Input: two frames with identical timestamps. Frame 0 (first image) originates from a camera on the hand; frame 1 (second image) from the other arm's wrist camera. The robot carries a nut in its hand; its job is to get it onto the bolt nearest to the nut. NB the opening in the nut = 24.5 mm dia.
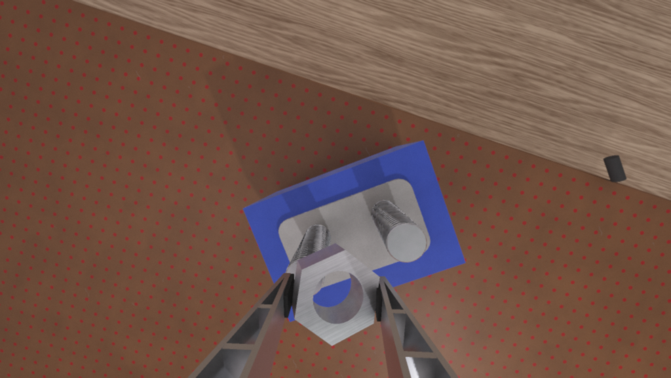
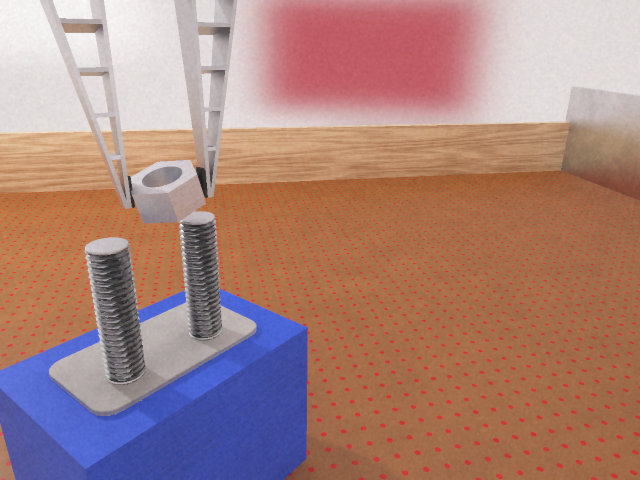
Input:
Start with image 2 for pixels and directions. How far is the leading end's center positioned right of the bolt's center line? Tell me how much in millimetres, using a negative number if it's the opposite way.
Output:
-14
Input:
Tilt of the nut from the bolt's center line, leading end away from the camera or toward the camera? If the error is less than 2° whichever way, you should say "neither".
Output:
away
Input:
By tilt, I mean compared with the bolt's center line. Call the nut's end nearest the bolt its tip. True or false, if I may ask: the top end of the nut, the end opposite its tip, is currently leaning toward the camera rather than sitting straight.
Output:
True
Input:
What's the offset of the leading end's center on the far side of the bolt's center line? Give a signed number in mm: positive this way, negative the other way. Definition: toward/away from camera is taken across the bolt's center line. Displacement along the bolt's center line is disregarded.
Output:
-7
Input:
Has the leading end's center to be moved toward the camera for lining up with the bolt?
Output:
no
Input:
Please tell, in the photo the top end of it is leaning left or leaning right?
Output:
left
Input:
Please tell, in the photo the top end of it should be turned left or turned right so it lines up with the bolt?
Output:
right
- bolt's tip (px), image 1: [304, 279]
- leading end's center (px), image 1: [329, 284]
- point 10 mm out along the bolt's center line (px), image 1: [301, 287]
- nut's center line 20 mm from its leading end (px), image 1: [338, 297]
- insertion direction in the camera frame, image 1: [0.04, -0.11, 0.99]
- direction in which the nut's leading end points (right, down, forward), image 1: [-0.22, 0.04, 0.97]
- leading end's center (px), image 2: [172, 205]
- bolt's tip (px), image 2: [197, 216]
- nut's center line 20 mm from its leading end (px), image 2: [162, 177]
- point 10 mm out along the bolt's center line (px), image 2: [195, 201]
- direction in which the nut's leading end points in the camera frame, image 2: [0.14, 0.79, 0.59]
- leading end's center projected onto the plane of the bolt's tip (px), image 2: [174, 221]
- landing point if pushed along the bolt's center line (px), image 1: [330, 275]
